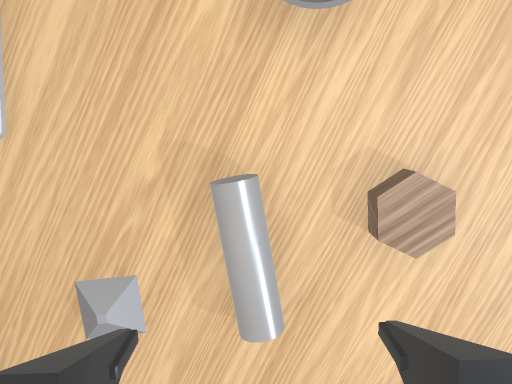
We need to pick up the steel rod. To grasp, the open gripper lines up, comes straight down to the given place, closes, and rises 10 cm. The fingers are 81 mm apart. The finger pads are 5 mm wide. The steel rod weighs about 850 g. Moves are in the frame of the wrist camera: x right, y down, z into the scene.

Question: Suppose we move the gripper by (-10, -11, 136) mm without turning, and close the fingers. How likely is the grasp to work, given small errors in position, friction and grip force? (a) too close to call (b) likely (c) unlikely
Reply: a

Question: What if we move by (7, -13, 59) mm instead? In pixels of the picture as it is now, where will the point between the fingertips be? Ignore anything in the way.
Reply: (272, 261)

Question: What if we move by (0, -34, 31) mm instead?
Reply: (257, 222)

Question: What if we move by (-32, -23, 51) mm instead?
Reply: (191, 242)

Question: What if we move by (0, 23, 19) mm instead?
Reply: (258, 373)

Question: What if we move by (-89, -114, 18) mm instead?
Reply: (29, 18)

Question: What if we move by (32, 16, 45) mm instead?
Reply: (327, 330)
